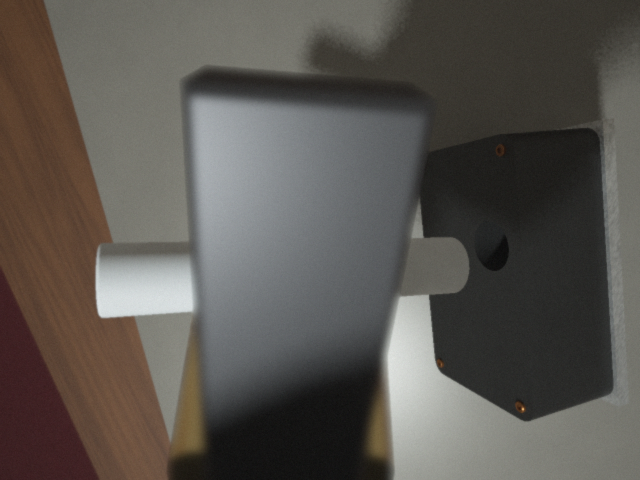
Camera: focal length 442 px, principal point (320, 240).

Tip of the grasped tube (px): (450, 265)
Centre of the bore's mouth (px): (490, 246)
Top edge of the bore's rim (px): (485, 221)
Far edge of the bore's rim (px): (475, 249)
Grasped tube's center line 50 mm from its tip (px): (289, 272)
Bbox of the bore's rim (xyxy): [474, 221, 508, 271]
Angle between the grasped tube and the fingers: 73.1 degrees
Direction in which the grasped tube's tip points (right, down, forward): [0.93, -0.02, 0.36]
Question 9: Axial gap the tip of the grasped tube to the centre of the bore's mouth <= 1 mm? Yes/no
No
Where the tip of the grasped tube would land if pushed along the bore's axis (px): (538, 249)
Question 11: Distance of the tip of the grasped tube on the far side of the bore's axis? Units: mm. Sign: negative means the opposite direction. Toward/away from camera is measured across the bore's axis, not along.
-22.2
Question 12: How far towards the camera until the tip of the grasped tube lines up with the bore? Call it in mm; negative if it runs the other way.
-22.2
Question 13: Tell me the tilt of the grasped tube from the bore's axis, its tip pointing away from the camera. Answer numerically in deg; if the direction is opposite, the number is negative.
+3.9
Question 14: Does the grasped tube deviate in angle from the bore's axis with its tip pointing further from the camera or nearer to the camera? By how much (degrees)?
Further, 3.9 degrees
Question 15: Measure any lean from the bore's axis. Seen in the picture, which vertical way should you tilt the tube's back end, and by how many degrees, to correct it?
Down, 6.4°
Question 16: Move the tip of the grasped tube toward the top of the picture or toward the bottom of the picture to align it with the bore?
Up
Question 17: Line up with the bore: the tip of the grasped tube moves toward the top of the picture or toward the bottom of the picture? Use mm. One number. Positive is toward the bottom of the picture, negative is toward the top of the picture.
-3.8
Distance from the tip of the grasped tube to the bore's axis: 22.6 mm
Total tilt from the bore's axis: 7.5 degrees
